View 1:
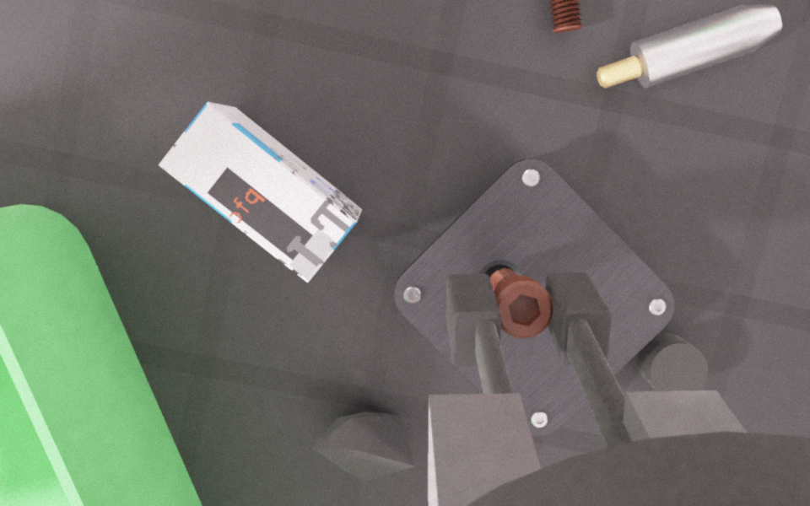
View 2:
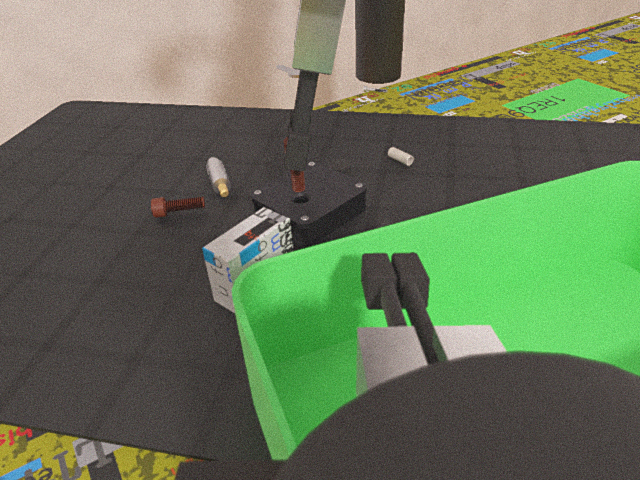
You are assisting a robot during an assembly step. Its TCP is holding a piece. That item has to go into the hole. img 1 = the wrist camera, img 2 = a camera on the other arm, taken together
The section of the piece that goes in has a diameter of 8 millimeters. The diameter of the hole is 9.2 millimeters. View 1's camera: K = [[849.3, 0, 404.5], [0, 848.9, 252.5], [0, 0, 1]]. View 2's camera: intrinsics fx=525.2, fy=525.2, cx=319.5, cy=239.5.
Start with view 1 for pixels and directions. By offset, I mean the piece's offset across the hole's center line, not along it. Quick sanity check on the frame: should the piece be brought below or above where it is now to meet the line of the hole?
Below
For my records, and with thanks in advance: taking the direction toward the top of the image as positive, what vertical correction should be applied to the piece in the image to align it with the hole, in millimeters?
-1 mm
